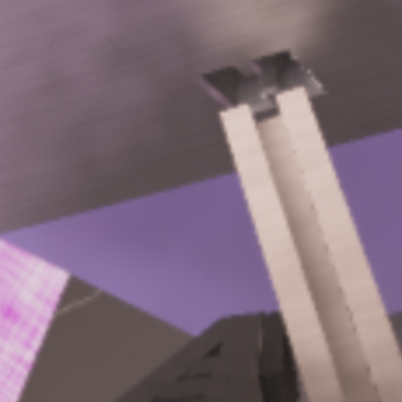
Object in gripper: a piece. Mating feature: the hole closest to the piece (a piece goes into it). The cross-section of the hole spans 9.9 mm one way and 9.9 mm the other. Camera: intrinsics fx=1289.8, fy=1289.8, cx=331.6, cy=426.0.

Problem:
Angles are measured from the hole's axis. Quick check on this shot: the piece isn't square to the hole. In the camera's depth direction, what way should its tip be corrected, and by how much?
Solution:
Toward the camera, 20°
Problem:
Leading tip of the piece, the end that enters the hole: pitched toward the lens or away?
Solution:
Away
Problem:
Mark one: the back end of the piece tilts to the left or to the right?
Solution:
right
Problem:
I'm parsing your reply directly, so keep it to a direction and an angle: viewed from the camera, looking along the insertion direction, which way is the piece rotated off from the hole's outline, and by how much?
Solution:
clockwise 16°
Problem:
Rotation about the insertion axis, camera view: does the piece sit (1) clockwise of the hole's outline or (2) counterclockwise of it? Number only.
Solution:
1
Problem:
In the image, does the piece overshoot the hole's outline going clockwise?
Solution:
Yes.
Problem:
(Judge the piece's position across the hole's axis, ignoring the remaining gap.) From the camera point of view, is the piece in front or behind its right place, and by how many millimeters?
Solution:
Behind, 1.5 mm
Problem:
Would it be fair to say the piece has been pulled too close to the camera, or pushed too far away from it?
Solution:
pushed
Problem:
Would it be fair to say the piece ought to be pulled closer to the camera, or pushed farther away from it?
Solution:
pulled
